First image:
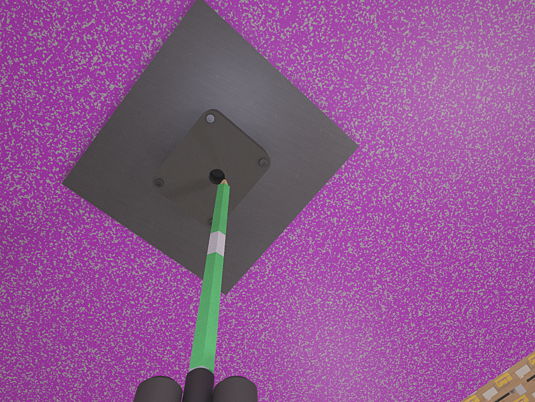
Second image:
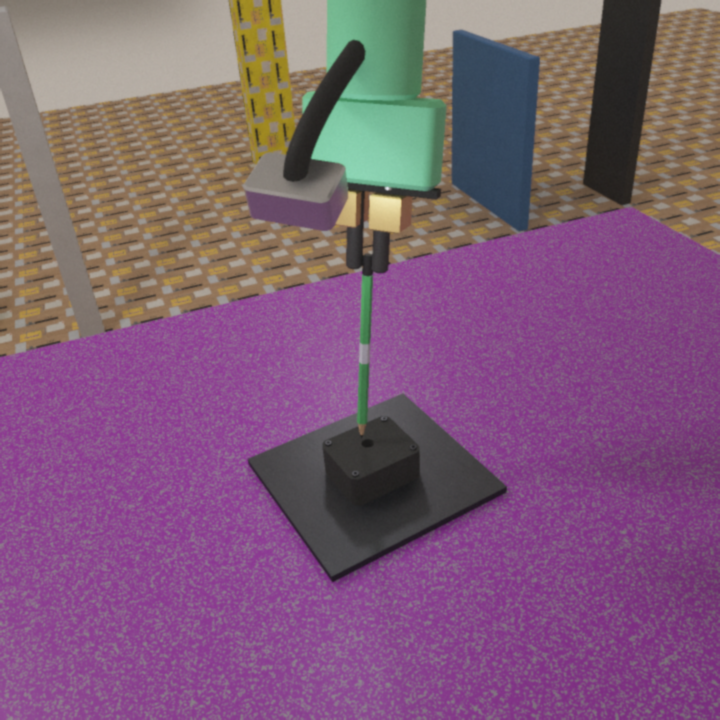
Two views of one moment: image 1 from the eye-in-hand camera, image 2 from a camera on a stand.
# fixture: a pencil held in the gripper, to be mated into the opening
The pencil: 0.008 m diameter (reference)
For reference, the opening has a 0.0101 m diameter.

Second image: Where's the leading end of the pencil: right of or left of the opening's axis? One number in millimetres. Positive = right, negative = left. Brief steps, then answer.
Leading end at (361, 438), opening at (367, 443)
Gap along the axis ≈ 3.7 mm
Pushed straight in, it lands at (361, 441)
Its miss has a component of 5.8 px left
Scale that way ≈ 1.27 px/mm
Offset = 5.8 / 1.27 = 4.6 mm
So: -4.6

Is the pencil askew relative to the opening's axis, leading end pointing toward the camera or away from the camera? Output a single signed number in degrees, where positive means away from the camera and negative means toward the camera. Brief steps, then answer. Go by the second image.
Leading end at (361, 438)
50 mm back along its center line: (363, 381)
If it were straight, that would be at (357, 387)
The difference has a component of 6.7 px away from the camera
At about 0.79 px/mm, that's 6.7 / 0.79 = 8.5 mm
Its rear end leans asin(8.5 / 50) = 10° that way, so its leading end points toward the camera
So: -10

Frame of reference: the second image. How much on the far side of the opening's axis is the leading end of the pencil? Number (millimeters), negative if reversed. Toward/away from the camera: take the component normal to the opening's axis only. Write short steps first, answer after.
The second image: leading end at (361, 438), opening at (367, 443)
The first image: leading end at (224, 178), opening at (216, 176)
Let g be the gap along the axis, d the offset away from the second image's camera, and s the offset to the right in the second image
s ≈ -4.5 mm
In the second image it looks 4.4 mm out along the axis: 0.75 g + 0.66 d = 4.4
In the first image it looks 0.2 mm out along the axis: 0.23 g + 0.79 d + 0.57 s = 0.2
Solving: g = 3.7 mm, d = 2.4 mm
So: 2.4

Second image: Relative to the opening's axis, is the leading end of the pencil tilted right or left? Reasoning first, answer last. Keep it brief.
Leading end at (361, 438)
50 mm back along its center line: (363, 381)
If it were straight, that would be at (357, 387)
The difference has a component of 6.6 px right
At about 1.33 px/mm, that's 6.6 / 1.33 = 5.0 mm
Its rear end leans asin(5.0 / 50) = 6° that way, so its leading end points left
So: left
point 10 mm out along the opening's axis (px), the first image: (215, 180)
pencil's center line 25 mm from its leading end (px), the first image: (222, 197)
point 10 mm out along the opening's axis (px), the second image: (367, 433)
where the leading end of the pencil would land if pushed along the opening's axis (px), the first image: (224, 177)

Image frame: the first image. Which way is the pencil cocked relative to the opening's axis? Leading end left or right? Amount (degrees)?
2° right

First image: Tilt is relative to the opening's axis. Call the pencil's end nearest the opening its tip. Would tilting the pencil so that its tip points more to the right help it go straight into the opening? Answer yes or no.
no
